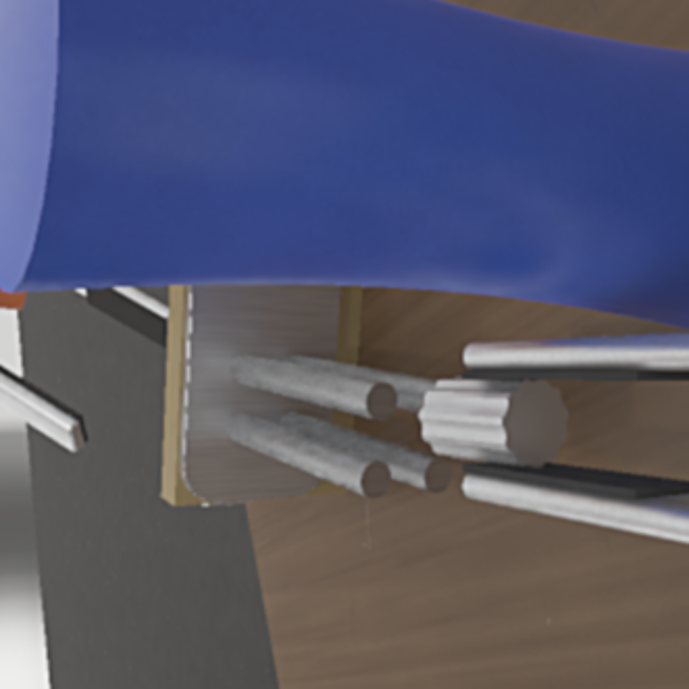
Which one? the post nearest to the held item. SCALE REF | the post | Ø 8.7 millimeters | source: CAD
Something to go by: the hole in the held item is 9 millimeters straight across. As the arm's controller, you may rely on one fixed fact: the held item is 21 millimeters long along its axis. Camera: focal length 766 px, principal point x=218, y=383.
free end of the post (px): x=381, y=401
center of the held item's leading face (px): x=451, y=417
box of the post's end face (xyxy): [365, 382, 397, 420]
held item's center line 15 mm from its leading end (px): x=511, y=421
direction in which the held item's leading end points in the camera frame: [-0.43, -0.01, 0.90]
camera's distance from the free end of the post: 17.6 cm
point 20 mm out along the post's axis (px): x=442, y=415
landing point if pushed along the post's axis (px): x=373, y=399
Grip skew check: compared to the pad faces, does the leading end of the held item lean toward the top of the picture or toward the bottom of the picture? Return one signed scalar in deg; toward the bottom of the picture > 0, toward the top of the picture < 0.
0
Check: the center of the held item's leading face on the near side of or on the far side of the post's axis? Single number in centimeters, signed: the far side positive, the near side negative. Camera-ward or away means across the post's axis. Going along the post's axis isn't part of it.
-0.23
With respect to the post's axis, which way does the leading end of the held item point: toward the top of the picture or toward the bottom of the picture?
down
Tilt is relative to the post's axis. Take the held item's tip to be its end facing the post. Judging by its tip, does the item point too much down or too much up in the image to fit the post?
down
